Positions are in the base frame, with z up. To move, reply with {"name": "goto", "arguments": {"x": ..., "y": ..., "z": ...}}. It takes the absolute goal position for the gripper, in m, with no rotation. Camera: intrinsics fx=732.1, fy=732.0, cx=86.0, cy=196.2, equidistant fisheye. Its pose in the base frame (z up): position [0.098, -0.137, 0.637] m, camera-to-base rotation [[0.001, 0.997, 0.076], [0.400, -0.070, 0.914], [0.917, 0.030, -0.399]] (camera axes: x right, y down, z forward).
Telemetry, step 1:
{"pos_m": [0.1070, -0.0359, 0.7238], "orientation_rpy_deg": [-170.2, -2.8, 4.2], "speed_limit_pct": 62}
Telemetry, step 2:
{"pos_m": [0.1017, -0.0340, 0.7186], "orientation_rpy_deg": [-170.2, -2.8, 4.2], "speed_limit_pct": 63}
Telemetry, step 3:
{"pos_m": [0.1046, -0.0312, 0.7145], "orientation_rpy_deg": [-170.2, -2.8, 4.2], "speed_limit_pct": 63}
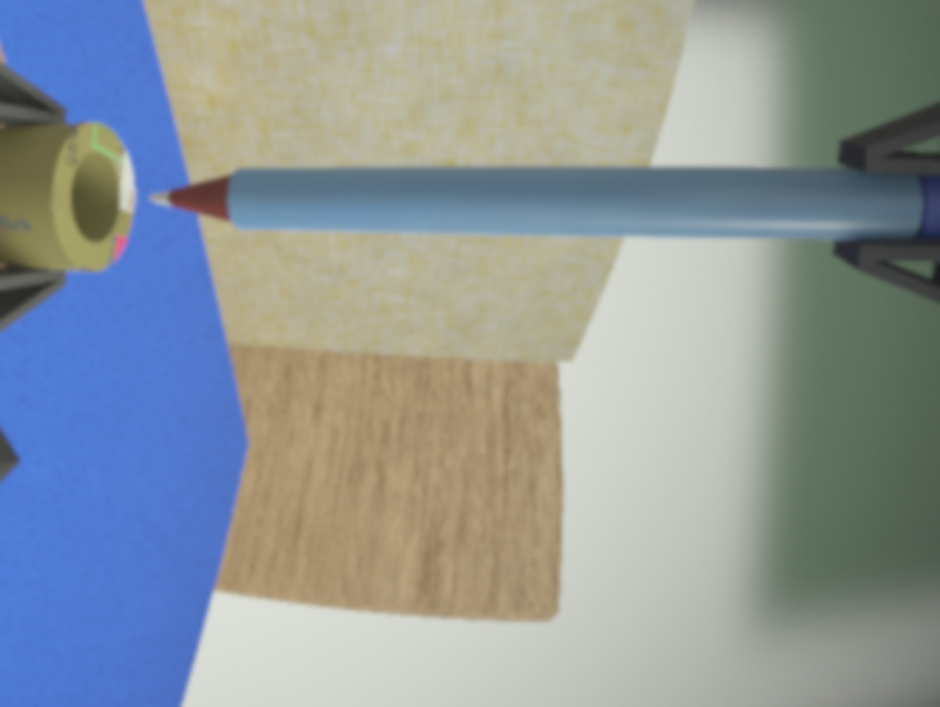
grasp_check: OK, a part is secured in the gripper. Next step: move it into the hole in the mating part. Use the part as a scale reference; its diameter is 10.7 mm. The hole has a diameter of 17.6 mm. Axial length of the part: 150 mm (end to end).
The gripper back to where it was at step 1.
{"name": "goto", "arguments": {"x": 0.1070, "y": -0.0359, "z": 0.7238}}
